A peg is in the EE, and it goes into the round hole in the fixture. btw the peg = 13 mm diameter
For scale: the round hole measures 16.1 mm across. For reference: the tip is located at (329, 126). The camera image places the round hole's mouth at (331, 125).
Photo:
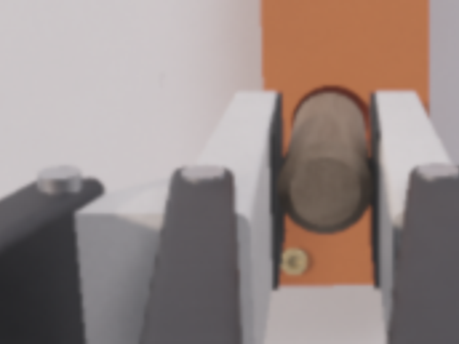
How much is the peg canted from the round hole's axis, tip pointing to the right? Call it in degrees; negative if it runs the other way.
0

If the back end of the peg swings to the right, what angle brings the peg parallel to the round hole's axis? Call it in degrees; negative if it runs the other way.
0

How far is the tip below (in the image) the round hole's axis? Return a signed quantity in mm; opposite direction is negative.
-1.2

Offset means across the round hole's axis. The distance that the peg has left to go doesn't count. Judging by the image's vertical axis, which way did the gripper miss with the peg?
Up
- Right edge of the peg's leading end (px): (354, 126)
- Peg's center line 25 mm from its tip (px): (327, 150)
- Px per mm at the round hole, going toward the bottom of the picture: 5.0
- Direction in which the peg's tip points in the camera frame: [-0.04, -0.18, 0.98]

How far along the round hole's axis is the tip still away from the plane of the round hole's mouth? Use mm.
Hard to tell when looking along the axis: about 0 to 17 mm. A look from the side would settle it.
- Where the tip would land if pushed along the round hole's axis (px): (329, 119)
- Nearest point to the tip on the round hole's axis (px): (331, 133)
